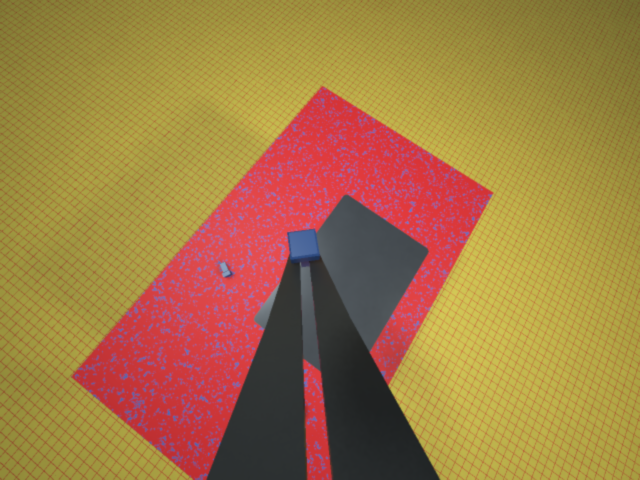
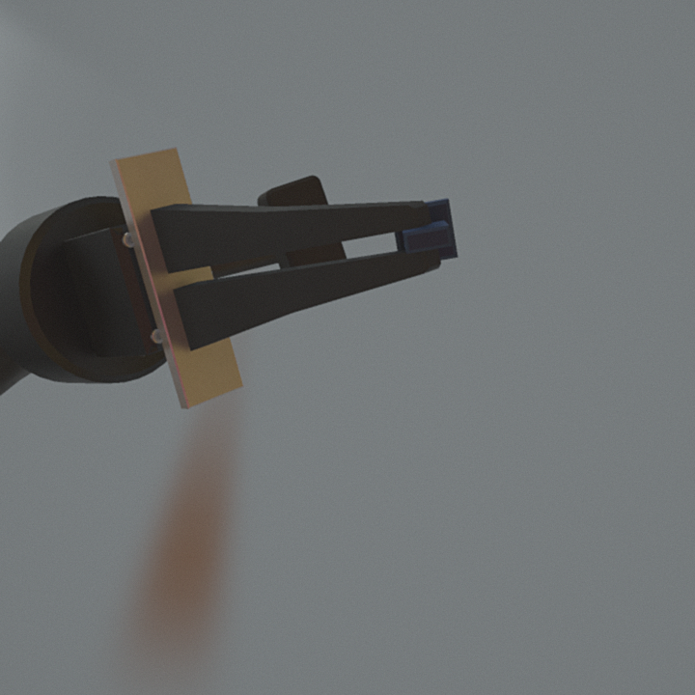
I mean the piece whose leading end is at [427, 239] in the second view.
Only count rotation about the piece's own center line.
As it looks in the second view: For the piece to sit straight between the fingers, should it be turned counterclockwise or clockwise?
Counterclockwise
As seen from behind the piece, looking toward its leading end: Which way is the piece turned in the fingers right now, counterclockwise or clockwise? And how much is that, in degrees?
4 deg counterclockwise
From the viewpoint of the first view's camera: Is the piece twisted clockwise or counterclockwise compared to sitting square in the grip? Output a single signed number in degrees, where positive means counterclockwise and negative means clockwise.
4
